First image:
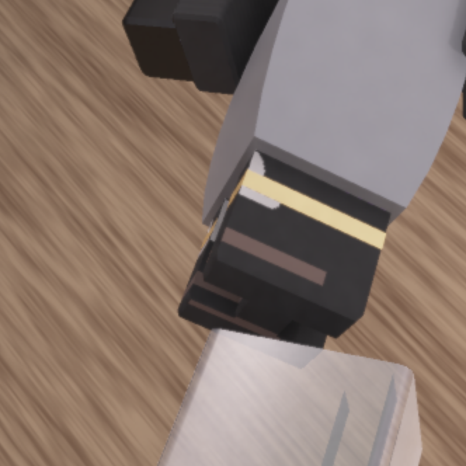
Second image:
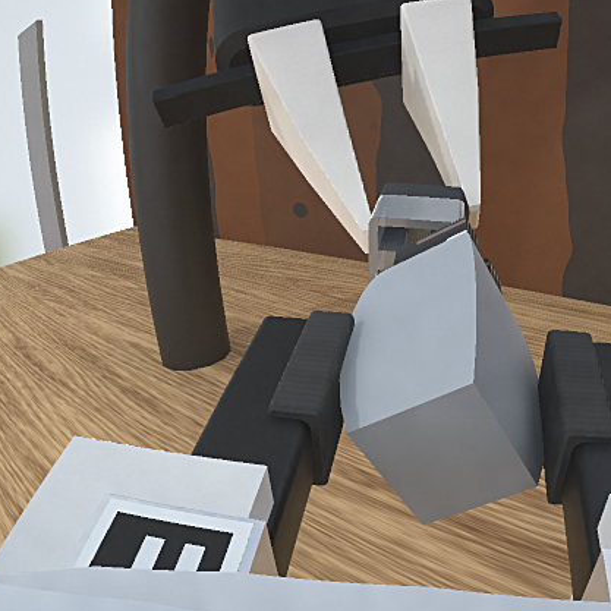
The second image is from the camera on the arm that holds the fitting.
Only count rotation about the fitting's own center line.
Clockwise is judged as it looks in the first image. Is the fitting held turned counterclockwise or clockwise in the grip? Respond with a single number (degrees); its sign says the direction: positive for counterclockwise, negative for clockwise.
-31.2
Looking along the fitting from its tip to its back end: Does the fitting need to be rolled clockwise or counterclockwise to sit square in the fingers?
Counterclockwise
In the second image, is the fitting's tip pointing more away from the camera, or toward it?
Away
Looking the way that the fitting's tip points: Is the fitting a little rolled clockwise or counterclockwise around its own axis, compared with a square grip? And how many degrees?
Counterclockwise, 31.2°
